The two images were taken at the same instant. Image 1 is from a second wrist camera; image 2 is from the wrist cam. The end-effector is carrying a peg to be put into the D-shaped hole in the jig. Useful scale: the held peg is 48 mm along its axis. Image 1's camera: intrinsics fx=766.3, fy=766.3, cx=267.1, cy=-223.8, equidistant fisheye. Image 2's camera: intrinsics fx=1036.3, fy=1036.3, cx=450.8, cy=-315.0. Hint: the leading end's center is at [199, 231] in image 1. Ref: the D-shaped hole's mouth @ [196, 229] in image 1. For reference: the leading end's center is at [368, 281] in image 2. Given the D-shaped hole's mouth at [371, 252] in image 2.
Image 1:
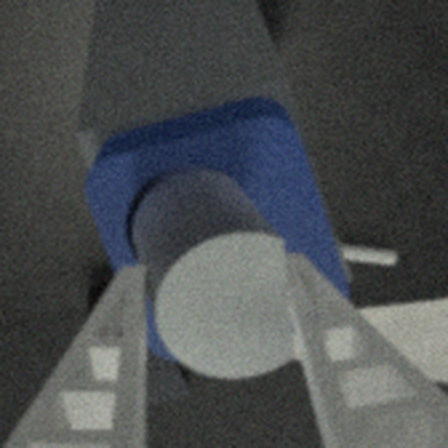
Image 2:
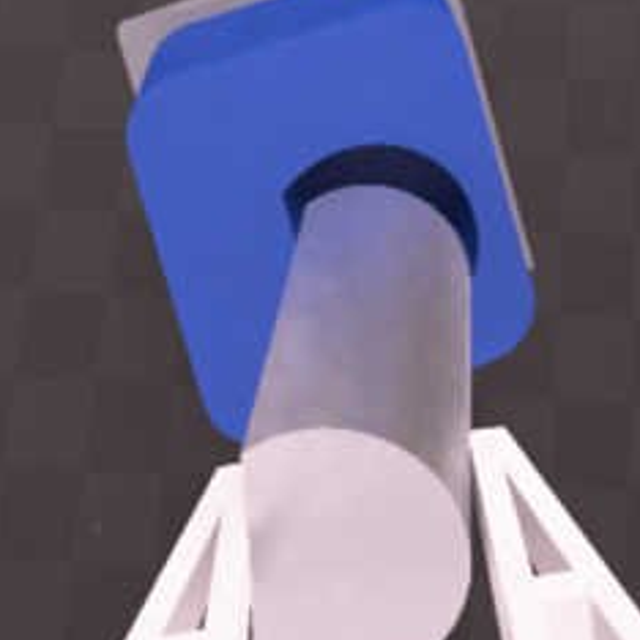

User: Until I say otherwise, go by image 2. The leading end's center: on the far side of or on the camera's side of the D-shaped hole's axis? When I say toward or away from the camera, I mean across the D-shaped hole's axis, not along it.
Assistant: far side
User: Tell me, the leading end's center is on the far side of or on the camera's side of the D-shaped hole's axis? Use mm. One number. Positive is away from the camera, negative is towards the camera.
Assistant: 2
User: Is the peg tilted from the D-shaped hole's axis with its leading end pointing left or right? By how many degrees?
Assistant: right, 9.7°
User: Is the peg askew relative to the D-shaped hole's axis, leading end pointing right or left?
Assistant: right
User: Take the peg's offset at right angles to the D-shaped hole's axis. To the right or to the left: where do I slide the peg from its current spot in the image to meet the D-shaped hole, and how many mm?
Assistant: To the right, 1 mm
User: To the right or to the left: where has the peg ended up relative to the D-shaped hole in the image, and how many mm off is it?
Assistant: To the left, 1 mm
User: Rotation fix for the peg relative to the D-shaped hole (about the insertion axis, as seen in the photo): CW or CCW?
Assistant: CCW
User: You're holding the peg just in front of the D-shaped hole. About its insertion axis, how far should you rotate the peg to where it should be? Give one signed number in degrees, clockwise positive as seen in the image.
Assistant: -12.6°
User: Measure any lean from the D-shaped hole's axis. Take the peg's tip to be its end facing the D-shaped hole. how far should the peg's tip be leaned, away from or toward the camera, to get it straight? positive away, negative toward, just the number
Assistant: +2.4°
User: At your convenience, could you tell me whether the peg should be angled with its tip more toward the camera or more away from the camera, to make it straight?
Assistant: Away
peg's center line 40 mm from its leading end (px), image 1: [233, 293]
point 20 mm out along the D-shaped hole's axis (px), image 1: [196, 261]
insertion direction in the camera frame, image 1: [-0.09, 0.19, 0.98]
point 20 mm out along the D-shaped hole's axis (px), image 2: [380, 330]
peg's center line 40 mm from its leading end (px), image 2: [337, 501]
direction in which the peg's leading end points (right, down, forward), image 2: [0.02, -0.09, 1.00]
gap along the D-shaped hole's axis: 5 mm
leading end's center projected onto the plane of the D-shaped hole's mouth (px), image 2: [366, 262]
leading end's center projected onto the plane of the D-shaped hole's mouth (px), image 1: [199, 223]
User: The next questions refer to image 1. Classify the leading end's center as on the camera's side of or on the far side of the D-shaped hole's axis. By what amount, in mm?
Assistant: camera's side, 2 mm
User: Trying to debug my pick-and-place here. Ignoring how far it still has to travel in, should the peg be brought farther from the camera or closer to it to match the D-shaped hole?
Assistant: Farther
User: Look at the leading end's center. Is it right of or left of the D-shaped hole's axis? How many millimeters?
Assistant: right, 1 mm
